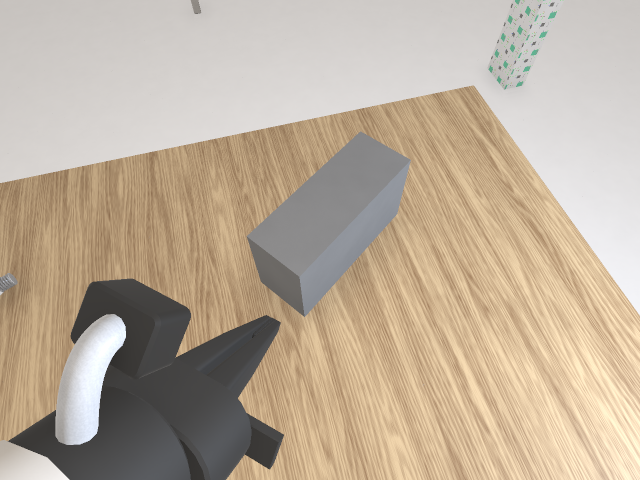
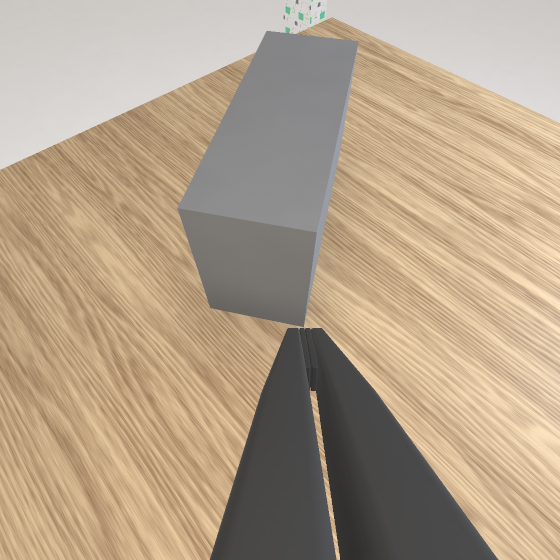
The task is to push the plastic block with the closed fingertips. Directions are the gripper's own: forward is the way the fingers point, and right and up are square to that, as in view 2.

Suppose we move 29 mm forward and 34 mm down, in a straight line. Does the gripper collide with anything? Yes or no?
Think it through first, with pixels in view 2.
Path of the gripper's tip: (304, 338) to (298, 375)
Height above the table: 68 mm to 23 mm
Nothing is in the way.
Answer: No
